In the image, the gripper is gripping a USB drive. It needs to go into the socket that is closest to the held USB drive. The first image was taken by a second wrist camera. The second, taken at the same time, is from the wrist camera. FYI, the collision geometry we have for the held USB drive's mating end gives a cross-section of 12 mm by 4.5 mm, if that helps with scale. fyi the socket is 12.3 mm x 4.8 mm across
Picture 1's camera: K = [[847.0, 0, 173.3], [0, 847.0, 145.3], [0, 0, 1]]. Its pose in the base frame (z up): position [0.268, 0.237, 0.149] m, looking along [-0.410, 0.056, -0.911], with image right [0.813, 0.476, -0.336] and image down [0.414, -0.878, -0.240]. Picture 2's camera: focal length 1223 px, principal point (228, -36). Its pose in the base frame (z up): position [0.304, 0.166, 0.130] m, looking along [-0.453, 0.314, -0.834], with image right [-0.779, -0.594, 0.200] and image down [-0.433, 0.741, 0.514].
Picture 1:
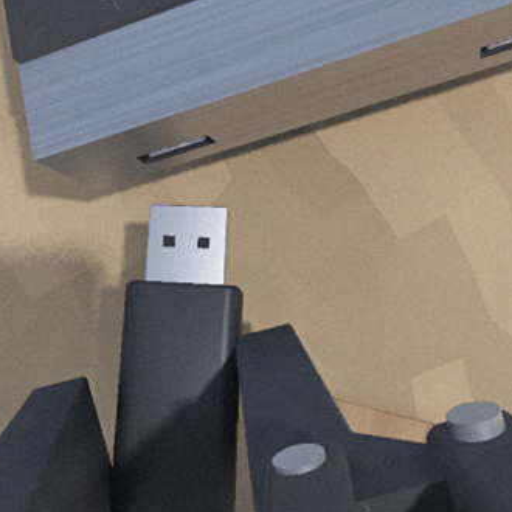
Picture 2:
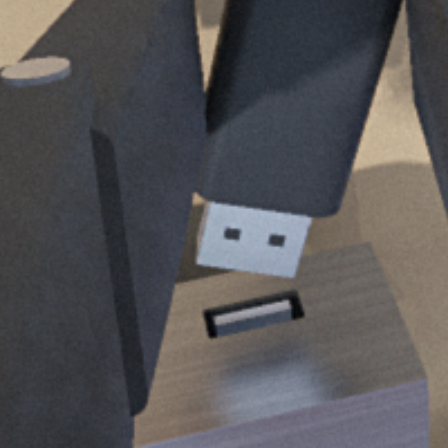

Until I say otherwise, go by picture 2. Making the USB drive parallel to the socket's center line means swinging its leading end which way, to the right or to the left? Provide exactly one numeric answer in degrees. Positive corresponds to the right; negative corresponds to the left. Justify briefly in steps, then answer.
Leading end at (245, 258)
30 mm back along its center line: (297, 57)
If it were straight, that would be at (220, 61)
The difference has a component of 76.4 px to the right
At about 9.27 px/mm, that's 76.4 / 9.27 = 8.2 mm
Its rear end leans asin(8.2 / 30) = 16° that way, so its leading end points to the left
So: 16
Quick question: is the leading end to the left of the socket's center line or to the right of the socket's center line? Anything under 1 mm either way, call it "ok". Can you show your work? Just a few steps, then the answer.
Leading end at (245, 258), socket at (253, 313)
Gap along the axis ≈ 9.7 mm
Pushed straight in, it lands at (252, 314)
Its miss has a component of 1.3 px to the left
Scale that way ≈ 8.01 px/mm
Offset = 1.3 / 8.01 = 0.2 mm
So: ok
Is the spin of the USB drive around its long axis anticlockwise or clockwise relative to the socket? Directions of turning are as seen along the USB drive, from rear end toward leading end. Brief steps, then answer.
Across its leading end, its midline runs from (196, 252) to (294, 265)
Matched to the socket, that would run from (197, 259) to (292, 258)
So it's rolled about 12° clockwise
So: Clockwise
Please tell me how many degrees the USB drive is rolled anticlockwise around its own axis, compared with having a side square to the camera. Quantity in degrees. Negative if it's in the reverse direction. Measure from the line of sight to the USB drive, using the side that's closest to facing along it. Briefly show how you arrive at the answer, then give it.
Across its leading end, its midline runs from (196, 252) to (294, 265)
Square to the camera, that would run from (197, 245) to (293, 272)
So it's rolled about 10° anticlockwise
So: 10
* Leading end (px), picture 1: (190, 207)
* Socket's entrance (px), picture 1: (176, 150)
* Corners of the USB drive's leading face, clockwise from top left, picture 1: (149, 203), (227, 206), (229, 211), (154, 209)
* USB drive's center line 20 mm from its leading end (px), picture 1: (182, 339)
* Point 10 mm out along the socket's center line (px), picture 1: (189, 209)
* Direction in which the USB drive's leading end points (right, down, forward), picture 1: [0.06, -0.97, 0.25]
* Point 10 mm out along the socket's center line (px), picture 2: (246, 257)
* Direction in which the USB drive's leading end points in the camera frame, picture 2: [-0.18, 0.85, 0.50]
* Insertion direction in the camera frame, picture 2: [0.09, 0.84, 0.54]
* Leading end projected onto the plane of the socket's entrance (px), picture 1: (177, 149)
